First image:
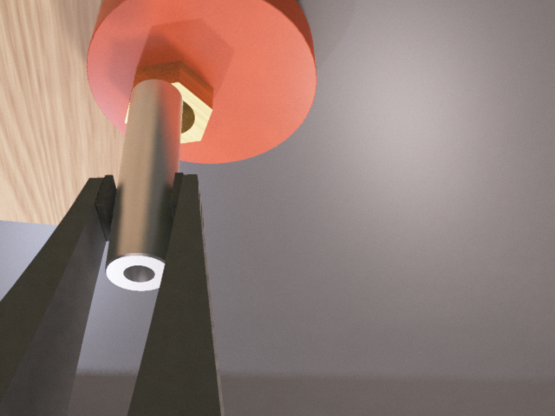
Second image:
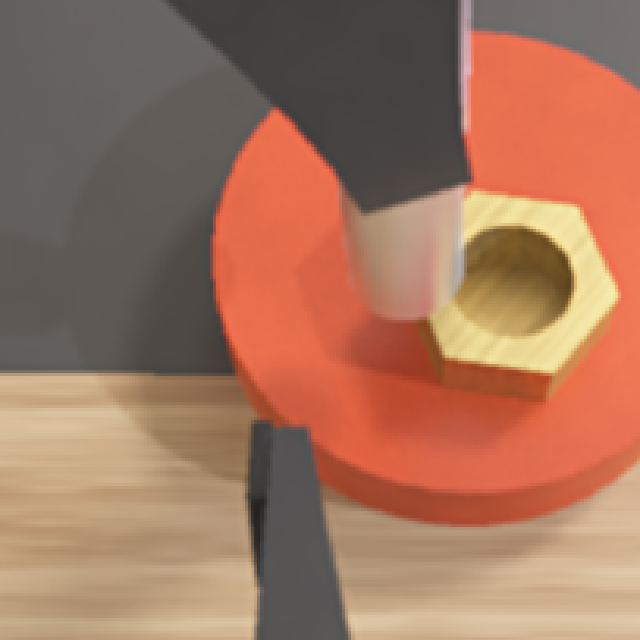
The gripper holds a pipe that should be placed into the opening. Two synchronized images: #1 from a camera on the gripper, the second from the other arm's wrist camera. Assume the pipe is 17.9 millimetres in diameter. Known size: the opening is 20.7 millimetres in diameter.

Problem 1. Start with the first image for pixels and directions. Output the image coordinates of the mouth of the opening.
[168, 116]
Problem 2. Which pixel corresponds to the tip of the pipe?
[156, 100]
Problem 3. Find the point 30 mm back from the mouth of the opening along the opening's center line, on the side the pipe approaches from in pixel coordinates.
[160, 174]
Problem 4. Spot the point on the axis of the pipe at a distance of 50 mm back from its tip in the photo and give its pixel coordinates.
[145, 210]
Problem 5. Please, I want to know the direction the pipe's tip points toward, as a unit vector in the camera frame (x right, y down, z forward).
[-0.07, -0.77, 0.64]
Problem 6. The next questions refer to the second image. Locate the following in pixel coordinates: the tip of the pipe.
[405, 268]
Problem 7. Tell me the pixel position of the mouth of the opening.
[512, 280]
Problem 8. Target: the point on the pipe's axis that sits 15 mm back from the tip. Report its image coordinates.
[402, 217]
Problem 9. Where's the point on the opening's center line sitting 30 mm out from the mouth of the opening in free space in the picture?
[529, 184]
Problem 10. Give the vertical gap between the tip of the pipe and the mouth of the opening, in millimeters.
11.3 mm
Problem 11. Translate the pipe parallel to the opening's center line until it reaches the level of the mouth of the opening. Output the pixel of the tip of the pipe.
[404, 301]
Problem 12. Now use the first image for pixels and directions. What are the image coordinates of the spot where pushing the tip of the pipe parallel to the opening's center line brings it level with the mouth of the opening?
[160, 79]
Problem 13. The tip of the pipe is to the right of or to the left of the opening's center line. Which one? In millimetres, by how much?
left, 4.8 mm
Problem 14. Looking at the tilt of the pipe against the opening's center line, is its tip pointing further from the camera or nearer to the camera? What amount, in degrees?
further, 2 deg
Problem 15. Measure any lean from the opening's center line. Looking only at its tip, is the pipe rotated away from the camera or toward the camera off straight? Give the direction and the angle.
Away from the camera, 2°
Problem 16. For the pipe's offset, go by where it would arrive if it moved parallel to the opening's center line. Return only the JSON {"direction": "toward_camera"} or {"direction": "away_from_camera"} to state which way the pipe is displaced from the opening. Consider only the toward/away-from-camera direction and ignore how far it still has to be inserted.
{"direction": "toward_camera"}
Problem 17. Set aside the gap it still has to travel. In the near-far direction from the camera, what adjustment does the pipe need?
Move it farther from the camera.
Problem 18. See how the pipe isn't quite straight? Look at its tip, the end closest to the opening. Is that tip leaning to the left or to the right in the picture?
Left
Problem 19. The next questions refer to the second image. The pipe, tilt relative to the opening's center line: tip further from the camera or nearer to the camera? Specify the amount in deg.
nearer, 2 deg
